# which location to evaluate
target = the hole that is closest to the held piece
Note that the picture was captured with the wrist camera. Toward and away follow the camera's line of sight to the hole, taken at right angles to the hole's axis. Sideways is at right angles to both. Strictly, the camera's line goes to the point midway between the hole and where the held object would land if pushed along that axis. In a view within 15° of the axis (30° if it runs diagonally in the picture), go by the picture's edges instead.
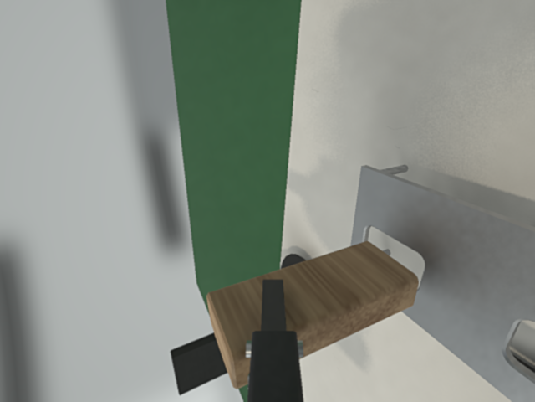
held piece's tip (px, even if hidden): (388, 270)
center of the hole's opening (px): (389, 256)
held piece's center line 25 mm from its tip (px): (353, 284)
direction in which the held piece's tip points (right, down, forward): [0.91, -0.20, 0.38]
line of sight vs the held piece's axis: 51.2°
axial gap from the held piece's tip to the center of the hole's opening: 11.4 mm
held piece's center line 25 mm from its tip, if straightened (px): (355, 285)
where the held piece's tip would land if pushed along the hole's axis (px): (401, 265)
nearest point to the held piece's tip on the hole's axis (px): (375, 262)
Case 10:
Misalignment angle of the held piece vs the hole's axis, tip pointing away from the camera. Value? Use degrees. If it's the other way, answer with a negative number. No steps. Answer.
-3.0
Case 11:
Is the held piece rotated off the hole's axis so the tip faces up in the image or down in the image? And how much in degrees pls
1.1° down
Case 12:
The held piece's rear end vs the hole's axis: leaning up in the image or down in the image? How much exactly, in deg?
1.1° up
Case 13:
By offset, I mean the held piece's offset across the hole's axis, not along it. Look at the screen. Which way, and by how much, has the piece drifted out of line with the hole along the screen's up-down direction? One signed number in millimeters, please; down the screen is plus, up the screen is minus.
+7.0 mm
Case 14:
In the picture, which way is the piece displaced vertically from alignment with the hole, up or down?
Down
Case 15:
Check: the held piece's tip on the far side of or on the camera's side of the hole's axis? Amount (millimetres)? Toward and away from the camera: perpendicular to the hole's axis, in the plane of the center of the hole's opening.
6.1 mm to the camera's side
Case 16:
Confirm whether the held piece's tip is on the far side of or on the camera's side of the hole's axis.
camera's side
